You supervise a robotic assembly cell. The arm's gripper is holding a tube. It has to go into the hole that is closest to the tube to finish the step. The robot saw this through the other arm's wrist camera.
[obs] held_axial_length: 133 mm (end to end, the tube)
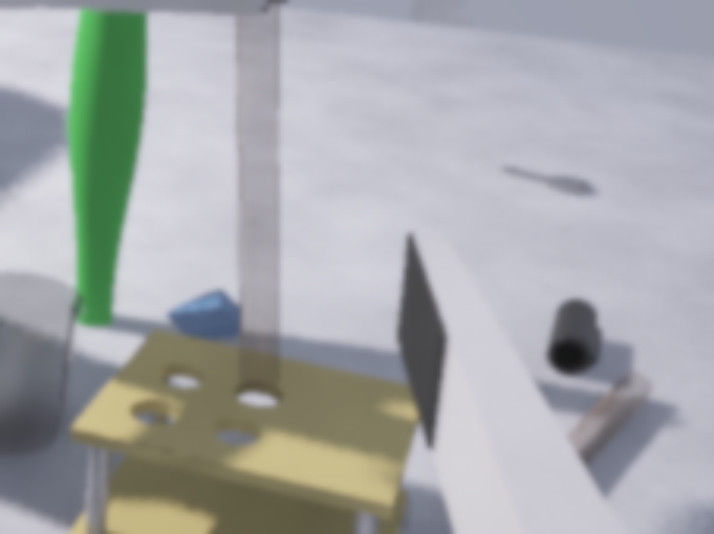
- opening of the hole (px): (258, 393)
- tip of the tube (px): (259, 380)
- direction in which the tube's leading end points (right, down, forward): [0.03, 0.92, 0.39]
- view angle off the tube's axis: 61°
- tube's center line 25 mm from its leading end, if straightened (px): (271, 285)
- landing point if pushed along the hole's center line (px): (258, 387)
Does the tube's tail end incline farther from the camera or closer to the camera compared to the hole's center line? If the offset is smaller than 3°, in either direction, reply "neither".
neither
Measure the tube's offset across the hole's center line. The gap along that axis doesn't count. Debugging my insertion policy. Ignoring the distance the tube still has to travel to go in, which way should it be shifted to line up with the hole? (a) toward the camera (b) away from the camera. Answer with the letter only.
a
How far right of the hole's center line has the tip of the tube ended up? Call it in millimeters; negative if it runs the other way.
0
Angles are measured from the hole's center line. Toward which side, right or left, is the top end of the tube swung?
left
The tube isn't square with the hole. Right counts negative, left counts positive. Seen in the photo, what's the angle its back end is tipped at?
6°
